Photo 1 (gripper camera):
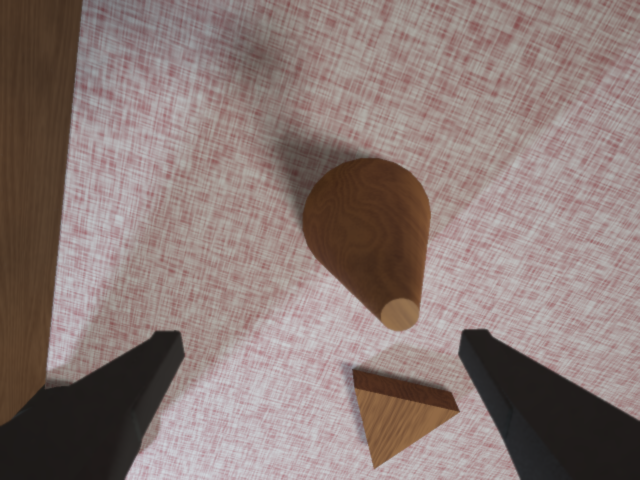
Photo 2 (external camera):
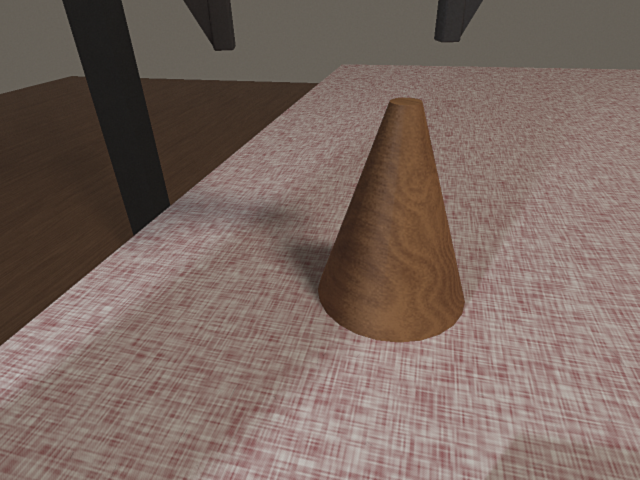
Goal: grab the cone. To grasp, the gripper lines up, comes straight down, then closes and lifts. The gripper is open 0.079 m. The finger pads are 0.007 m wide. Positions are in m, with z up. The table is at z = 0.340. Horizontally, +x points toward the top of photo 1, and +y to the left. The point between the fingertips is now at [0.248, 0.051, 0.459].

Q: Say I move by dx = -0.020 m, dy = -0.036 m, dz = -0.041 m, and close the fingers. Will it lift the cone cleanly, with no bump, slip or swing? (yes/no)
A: no

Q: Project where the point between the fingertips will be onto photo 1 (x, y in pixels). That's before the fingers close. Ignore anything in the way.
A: [408, 320]

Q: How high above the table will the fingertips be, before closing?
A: 0.079 m
